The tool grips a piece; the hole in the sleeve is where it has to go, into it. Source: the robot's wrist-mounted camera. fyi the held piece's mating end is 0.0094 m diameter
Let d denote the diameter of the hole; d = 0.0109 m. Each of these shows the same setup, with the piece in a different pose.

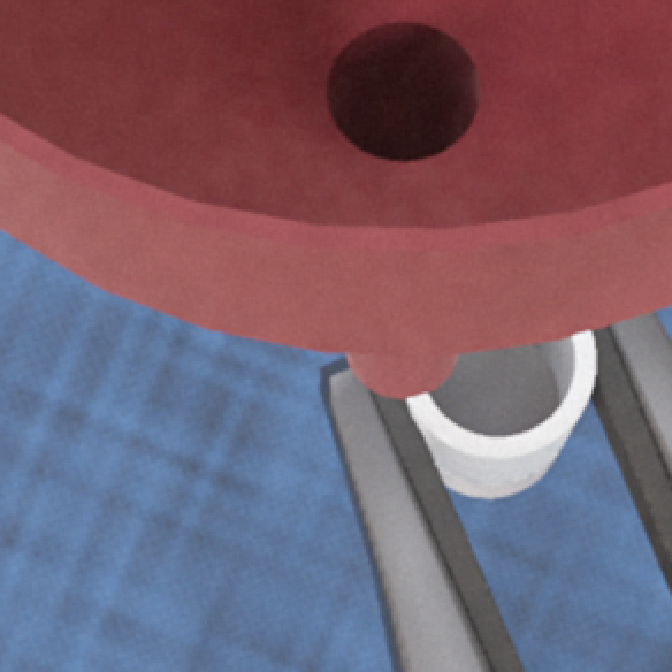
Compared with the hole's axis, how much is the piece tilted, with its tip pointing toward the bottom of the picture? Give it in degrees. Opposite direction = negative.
12
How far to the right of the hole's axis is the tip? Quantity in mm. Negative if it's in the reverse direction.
-6.5
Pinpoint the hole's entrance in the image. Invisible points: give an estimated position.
[498, 360]
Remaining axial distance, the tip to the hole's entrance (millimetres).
Can't tell exactly when looking along the axis: about 3 to 21 mm. A look from the side would settle it.

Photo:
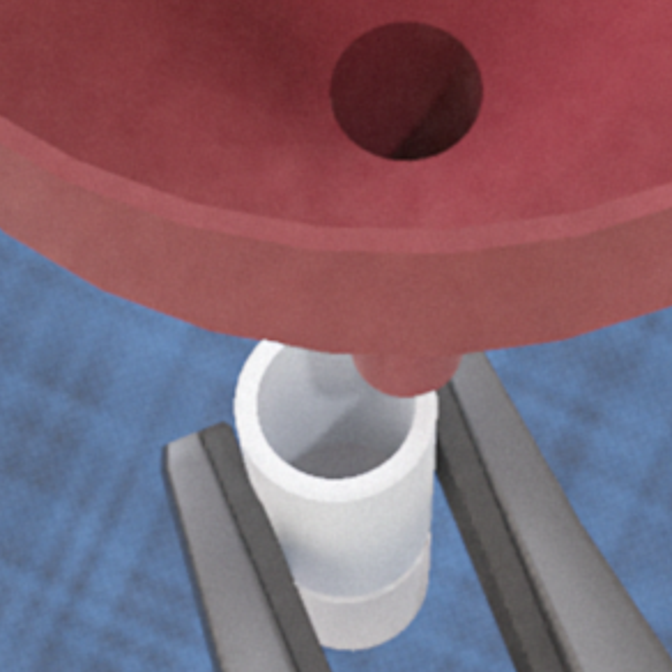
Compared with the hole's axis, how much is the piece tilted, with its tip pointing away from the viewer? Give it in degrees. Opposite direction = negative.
0
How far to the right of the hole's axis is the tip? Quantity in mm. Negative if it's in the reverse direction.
4.9
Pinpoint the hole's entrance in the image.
[335, 403]
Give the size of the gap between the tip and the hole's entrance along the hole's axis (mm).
4.6

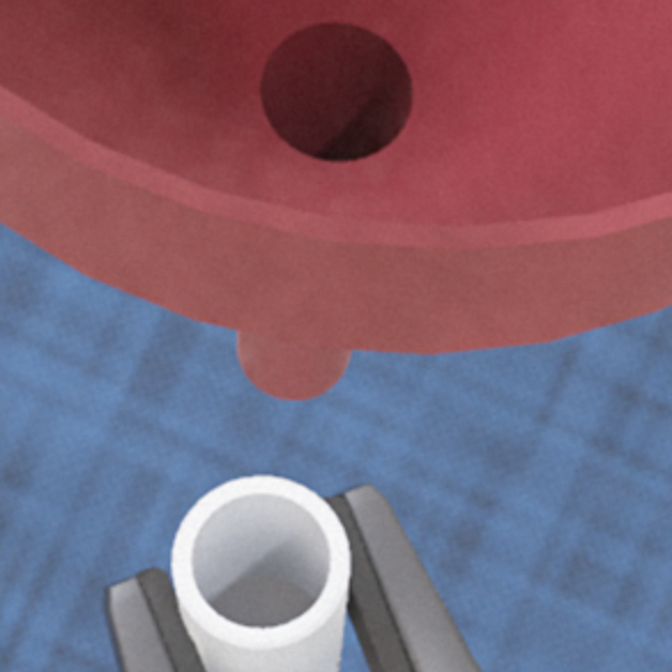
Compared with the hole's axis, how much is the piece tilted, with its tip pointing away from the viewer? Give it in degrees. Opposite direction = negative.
0
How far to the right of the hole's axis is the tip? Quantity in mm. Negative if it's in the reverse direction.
2.6
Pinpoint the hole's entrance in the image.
[261, 560]
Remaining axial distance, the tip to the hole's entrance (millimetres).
Can't tell exactly when looking along the axis: about 23 to 42 mm. A look from the side would settle it.

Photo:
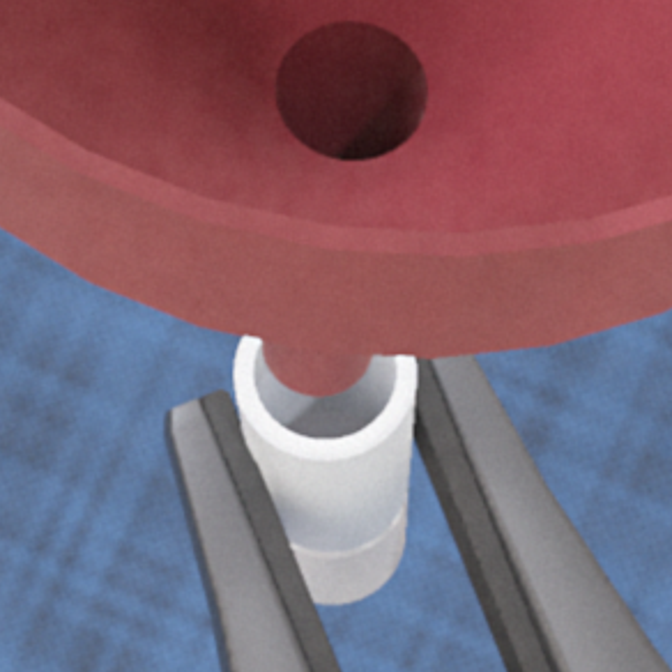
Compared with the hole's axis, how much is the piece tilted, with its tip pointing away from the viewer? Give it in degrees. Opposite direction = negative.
0
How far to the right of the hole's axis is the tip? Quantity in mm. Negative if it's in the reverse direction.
-0.4
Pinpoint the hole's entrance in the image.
[325, 371]
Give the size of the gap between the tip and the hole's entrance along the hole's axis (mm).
20.7

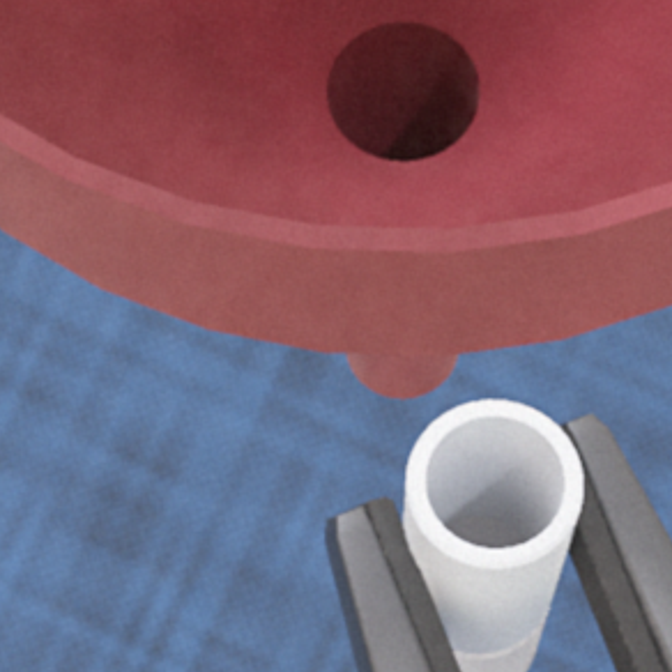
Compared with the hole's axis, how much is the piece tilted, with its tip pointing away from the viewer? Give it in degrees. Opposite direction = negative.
2
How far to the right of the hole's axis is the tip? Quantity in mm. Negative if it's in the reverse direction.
-7.7
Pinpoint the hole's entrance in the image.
[495, 481]
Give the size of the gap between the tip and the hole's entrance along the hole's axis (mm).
28.2

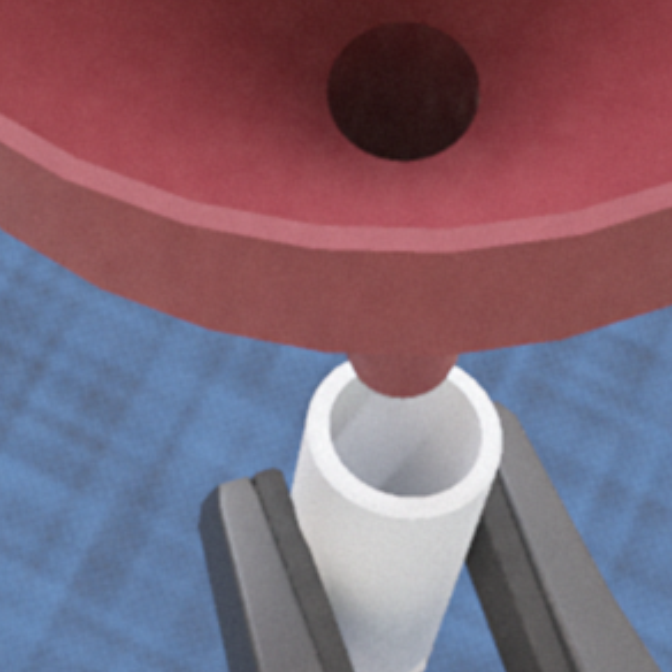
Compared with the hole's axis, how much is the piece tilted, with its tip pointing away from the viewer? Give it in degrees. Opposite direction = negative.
15
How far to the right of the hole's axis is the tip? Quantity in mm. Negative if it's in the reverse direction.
-1.8
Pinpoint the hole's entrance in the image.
[405, 429]
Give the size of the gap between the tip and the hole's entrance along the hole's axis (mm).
9.5

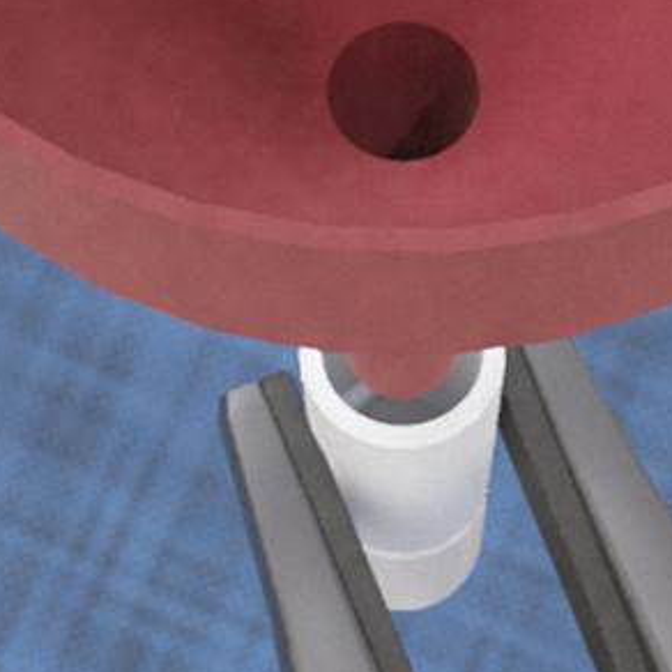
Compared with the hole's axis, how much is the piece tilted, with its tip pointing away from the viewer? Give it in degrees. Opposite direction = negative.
0
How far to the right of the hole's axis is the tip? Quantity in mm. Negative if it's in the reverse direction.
0.0
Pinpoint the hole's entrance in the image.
[402, 348]
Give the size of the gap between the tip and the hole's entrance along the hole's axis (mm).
0.7
